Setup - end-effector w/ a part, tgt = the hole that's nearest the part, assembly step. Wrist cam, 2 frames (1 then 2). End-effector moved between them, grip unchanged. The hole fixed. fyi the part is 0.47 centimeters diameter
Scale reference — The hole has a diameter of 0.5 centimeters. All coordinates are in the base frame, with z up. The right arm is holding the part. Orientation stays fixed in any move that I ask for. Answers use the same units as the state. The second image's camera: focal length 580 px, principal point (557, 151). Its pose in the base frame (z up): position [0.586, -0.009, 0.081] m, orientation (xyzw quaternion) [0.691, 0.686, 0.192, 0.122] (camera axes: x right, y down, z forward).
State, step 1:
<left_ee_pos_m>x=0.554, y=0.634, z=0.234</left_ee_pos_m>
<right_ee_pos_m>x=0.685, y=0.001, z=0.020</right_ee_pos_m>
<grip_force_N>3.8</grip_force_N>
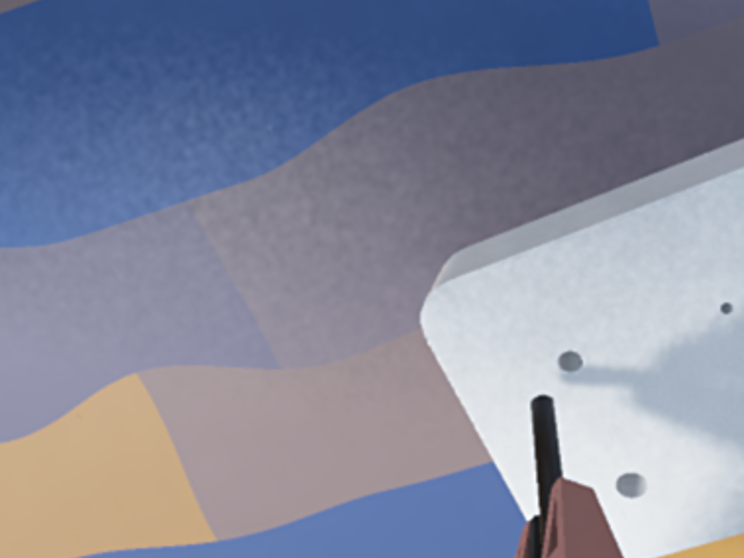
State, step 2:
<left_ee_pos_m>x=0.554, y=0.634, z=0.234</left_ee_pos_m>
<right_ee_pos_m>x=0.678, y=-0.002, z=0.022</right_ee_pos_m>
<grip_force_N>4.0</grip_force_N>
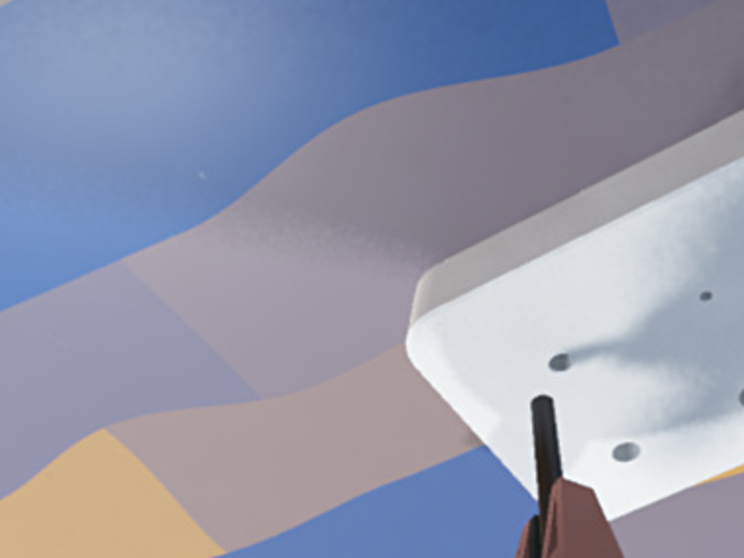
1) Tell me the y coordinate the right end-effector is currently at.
-0.002 m
